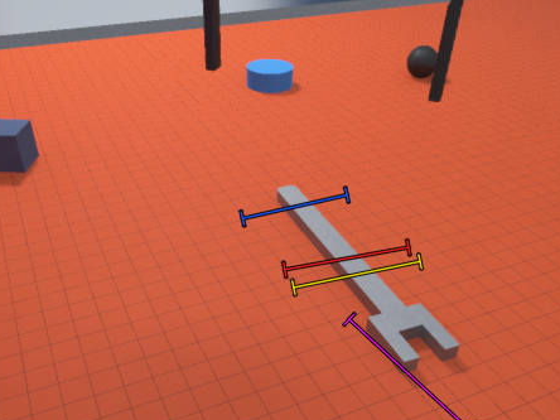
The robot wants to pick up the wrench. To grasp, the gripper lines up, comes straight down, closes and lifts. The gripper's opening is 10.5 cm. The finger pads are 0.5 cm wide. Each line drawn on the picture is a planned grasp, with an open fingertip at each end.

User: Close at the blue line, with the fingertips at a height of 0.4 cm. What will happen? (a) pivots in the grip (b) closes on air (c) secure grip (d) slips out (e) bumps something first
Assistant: a
